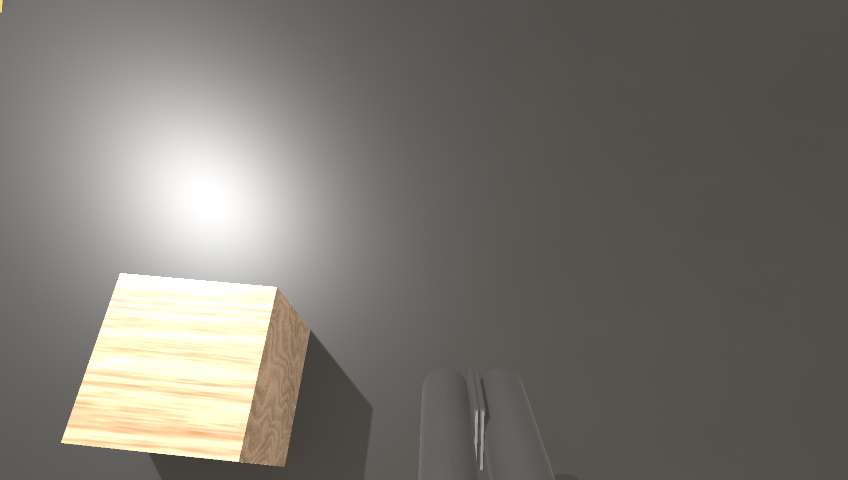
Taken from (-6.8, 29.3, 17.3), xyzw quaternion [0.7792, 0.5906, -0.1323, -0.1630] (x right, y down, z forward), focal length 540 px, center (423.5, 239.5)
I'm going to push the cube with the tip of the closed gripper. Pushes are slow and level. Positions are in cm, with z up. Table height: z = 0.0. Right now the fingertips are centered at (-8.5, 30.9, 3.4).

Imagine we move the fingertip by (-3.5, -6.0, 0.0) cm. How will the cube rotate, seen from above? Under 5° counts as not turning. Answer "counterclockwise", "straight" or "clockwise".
counterclockwise

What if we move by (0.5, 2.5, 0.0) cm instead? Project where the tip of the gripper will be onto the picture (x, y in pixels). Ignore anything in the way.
(574, 386)

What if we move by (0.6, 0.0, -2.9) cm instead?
(471, 428)
